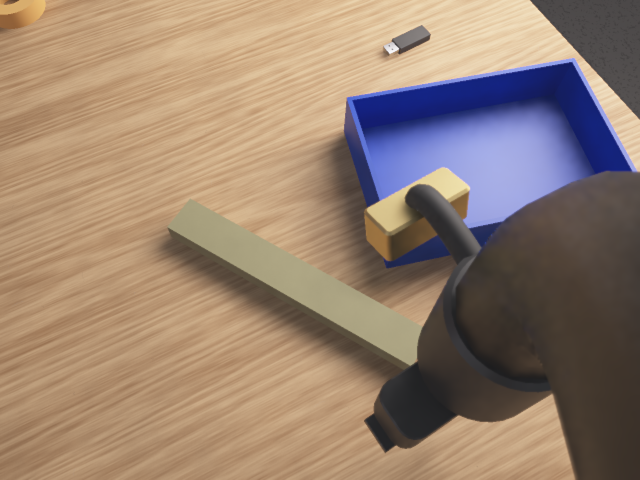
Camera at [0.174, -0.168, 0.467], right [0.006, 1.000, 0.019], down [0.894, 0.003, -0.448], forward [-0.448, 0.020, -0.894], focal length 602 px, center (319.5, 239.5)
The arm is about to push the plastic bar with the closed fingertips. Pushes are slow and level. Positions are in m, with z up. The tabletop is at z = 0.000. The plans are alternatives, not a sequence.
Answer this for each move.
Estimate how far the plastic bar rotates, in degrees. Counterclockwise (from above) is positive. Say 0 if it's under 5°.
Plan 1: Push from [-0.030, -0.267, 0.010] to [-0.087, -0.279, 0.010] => -11
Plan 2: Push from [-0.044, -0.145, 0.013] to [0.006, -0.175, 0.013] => -21
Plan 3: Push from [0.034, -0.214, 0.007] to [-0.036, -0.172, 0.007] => -21
